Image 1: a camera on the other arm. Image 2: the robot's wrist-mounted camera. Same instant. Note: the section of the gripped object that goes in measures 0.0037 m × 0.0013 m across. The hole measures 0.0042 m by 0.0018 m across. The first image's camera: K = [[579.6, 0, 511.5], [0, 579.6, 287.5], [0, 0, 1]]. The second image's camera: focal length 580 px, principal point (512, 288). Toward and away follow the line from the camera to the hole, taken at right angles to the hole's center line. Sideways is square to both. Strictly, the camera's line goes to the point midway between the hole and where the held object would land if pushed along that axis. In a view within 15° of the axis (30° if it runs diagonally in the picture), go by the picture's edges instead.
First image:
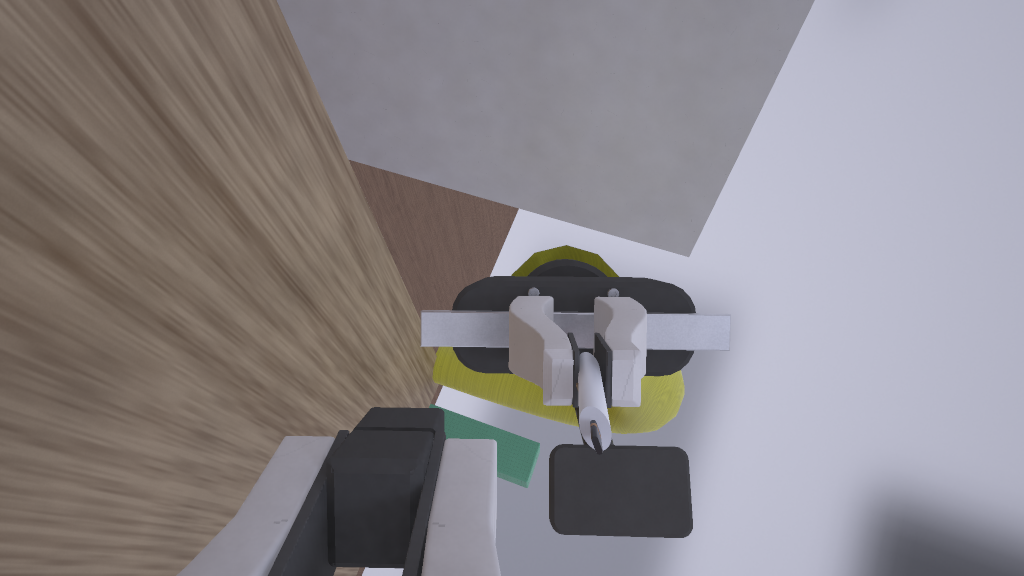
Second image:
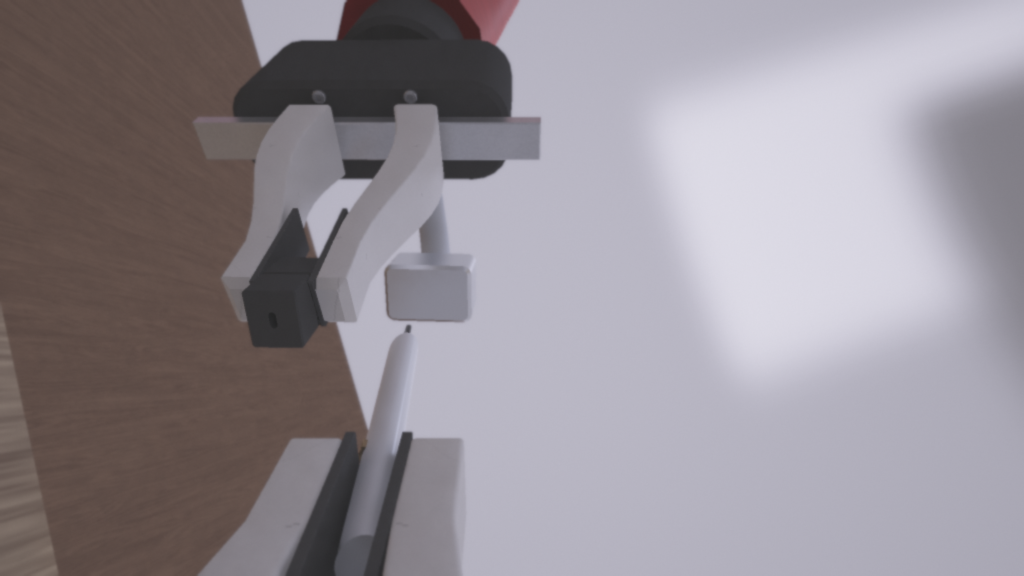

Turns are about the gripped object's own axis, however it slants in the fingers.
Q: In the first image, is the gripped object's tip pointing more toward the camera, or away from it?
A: toward
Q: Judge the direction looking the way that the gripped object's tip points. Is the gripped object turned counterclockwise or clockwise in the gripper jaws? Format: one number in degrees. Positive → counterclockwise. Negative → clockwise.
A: -21
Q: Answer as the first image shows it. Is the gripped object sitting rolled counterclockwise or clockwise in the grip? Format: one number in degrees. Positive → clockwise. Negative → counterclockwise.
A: -21
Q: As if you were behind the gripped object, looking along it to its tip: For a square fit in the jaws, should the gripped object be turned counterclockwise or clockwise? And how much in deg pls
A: counterclockwise, 21°
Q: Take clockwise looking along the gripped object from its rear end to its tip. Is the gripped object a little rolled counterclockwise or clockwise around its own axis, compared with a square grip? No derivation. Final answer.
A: clockwise
